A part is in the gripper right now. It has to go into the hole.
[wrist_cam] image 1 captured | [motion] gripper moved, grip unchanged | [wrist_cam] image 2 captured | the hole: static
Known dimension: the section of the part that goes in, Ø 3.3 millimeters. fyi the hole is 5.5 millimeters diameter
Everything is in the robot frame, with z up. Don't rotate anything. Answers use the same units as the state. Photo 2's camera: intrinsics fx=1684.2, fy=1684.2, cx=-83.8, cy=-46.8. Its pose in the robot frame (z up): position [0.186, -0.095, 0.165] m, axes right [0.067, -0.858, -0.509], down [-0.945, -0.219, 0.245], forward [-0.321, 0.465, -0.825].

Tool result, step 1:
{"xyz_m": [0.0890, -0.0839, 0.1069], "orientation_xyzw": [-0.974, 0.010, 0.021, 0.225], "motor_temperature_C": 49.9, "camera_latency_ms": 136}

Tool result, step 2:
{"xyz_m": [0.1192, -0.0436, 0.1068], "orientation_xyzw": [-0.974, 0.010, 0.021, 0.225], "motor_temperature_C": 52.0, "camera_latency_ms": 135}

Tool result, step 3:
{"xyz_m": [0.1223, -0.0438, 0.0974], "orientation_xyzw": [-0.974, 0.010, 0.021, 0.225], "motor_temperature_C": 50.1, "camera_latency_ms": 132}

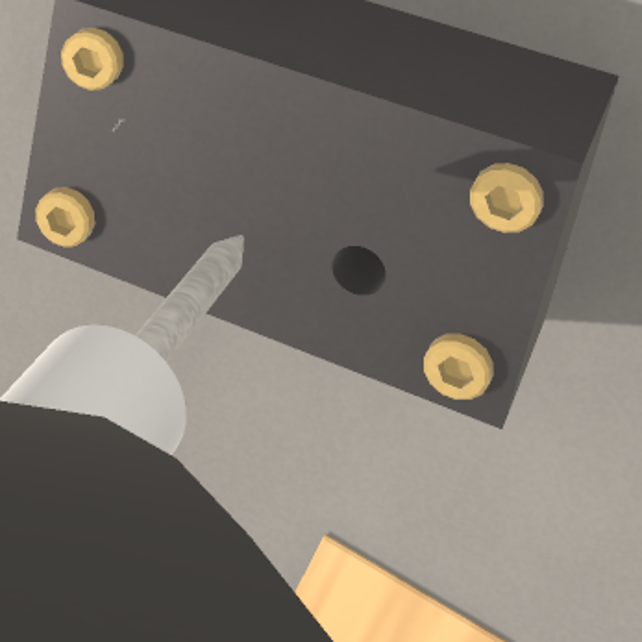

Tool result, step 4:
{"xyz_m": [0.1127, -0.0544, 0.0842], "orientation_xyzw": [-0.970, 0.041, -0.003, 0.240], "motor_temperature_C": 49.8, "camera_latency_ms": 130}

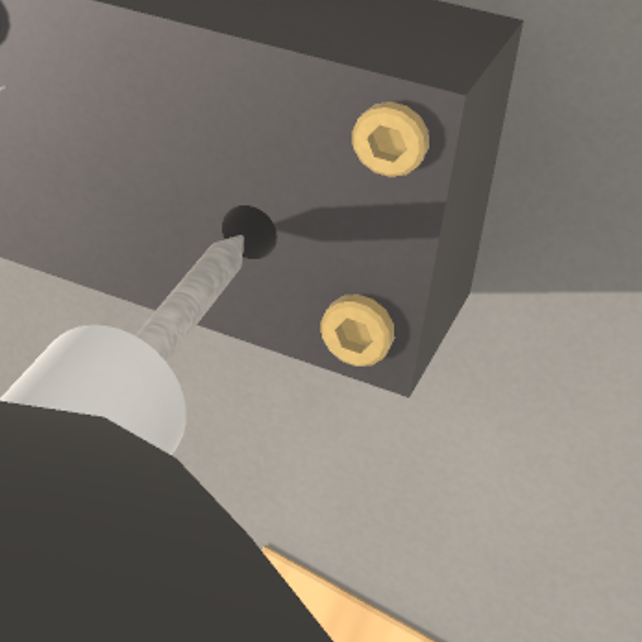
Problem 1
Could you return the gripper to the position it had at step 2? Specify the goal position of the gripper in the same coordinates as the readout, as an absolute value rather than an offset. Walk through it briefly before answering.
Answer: Now at [0.1127, -0.0544, 0.0842]
Move by [0.0065, 0.0108, 0.0226]
x: 0.1127 + 0.0065 = 0.1192
y: -0.0544 + 0.0108 = -0.0436
z: 0.0842 + 0.0226 = 0.1068
Answer: [0.1192, -0.0436, 0.1068]
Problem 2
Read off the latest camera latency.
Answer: 130 ms
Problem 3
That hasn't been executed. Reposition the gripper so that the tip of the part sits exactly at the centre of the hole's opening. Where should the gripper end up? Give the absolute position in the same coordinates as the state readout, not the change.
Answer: [0.1122, -0.0544, 0.0818]
